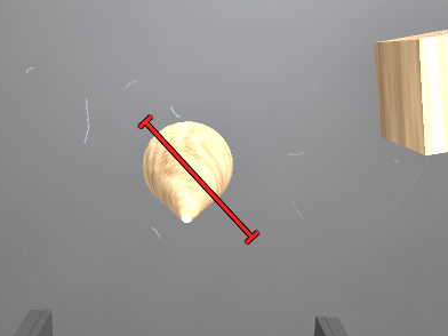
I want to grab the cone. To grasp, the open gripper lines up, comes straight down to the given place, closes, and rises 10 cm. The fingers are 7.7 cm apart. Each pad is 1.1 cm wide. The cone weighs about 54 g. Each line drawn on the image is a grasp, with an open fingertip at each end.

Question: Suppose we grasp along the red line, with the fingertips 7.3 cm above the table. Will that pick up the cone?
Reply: No.
